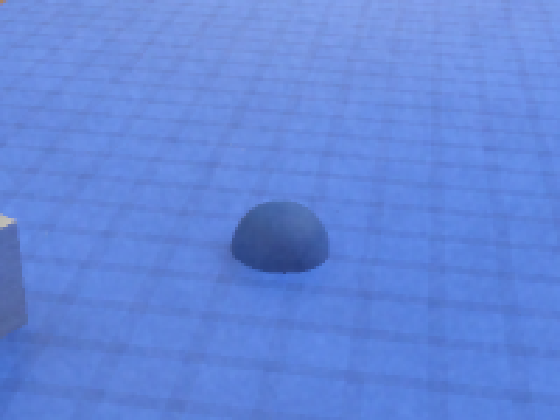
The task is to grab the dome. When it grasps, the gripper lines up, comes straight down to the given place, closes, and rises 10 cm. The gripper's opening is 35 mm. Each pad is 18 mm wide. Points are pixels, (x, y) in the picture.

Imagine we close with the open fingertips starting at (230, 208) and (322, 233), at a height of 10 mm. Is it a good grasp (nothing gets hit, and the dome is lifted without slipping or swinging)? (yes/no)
no
